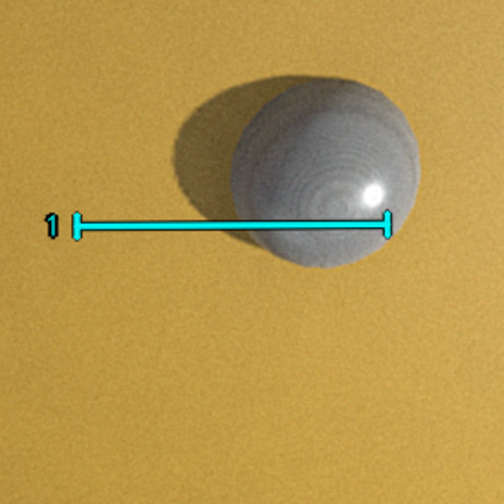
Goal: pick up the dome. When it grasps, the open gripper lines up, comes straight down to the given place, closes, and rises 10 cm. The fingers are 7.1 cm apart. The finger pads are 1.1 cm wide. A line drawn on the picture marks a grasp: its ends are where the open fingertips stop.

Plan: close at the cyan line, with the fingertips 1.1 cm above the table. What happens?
A finger hits the dome on the way in.
